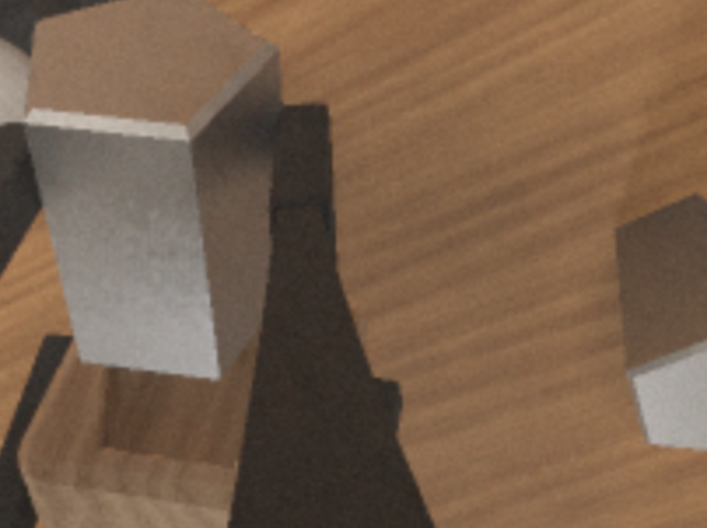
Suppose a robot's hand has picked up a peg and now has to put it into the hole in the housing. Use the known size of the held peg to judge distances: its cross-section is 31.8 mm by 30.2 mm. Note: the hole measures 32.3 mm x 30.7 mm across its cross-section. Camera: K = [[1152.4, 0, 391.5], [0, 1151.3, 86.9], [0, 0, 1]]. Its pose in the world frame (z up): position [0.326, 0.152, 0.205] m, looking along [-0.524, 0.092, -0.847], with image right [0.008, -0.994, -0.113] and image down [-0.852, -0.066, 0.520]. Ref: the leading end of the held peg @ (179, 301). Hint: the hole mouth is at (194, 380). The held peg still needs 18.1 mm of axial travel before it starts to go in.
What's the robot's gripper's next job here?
It's lined up and straight, so push it straight in.
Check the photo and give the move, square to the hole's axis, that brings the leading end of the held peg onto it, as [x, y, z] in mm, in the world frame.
[0.0, -0.1, 0.0]
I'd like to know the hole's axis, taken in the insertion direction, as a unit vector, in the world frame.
[-0.99, -0.01, -0.11]
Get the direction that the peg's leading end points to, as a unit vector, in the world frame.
[-0.99, 0.02, -0.12]
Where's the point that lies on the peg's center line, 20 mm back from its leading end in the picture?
(164, 203)
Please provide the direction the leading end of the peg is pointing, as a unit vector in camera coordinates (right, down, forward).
[-0.02, 0.78, 0.62]
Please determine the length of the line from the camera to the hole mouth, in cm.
18.8 cm
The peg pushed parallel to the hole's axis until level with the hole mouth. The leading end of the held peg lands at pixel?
(193, 380)
